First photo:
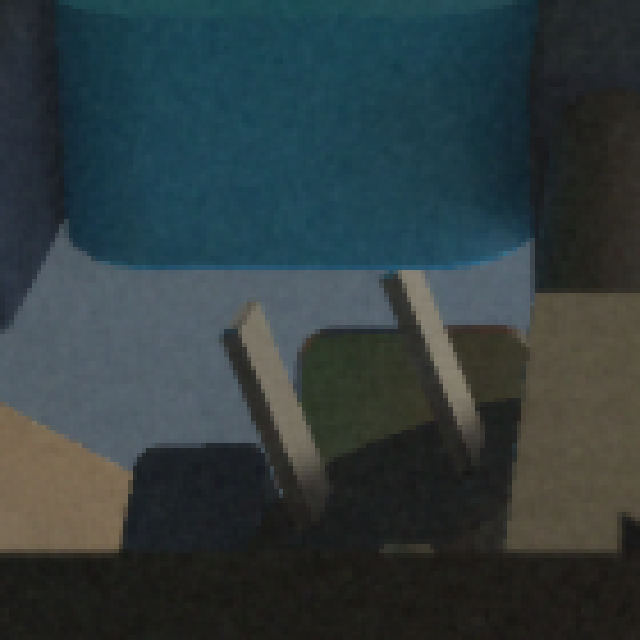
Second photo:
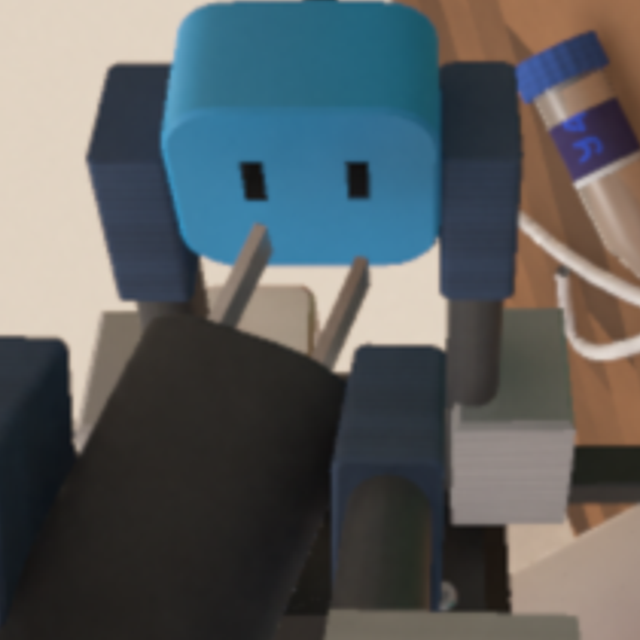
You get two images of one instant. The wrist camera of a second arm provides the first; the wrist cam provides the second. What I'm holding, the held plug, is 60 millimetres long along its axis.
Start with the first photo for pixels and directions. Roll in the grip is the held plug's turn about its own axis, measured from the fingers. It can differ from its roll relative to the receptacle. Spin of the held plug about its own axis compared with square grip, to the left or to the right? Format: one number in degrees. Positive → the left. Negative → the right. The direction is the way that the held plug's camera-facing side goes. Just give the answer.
1.1
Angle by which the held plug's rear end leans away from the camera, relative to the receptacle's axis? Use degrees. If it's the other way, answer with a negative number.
-11.0
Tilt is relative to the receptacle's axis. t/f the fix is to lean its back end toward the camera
false
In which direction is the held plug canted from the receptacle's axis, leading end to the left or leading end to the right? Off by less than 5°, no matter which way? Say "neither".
Left
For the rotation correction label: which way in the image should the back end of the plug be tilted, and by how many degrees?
Left, 19.1°
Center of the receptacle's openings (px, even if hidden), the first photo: (333, 158)
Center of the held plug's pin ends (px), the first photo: (316, 286)
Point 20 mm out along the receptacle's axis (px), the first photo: (341, 405)
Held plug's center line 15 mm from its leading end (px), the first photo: (387, 468)
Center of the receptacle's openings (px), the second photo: (305, 181)
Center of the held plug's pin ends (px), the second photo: (314, 251)
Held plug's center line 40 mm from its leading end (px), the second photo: (165, 570)
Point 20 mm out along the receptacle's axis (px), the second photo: (297, 320)
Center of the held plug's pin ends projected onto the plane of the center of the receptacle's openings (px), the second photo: (318, 185)
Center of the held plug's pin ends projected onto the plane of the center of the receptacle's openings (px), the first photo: (312, 163)
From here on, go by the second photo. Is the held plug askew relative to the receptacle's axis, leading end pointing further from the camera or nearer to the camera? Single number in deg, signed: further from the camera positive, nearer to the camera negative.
-9.5
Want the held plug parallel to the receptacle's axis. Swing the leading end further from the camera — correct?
Yes
